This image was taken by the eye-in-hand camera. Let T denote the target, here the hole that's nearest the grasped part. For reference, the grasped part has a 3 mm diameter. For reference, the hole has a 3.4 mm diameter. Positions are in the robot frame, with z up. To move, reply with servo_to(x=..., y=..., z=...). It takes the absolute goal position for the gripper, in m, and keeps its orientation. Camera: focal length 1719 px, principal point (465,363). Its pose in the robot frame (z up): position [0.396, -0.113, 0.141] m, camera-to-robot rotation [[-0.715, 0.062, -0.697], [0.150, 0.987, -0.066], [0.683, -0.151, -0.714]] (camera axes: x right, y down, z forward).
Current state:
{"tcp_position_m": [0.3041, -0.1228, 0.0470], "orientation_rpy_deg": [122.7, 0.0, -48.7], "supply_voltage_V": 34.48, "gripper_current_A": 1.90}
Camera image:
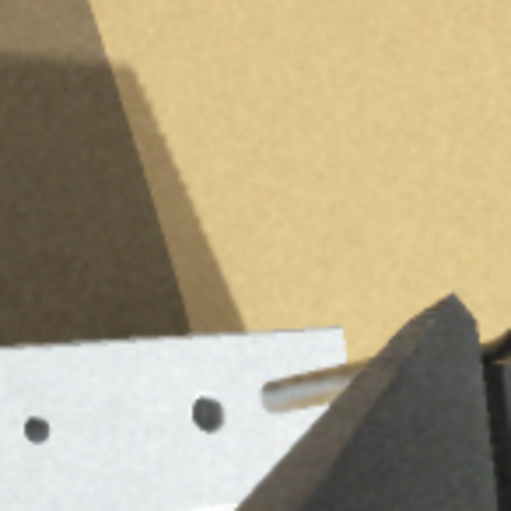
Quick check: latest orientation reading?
[122.7, 0.0, -48.7]
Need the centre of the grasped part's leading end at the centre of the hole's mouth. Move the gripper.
servo_to(x=0.3041, y=-0.1228, z=0.0376)
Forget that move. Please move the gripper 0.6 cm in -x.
servo_to(x=0.2981, y=-0.1228, z=0.0470)
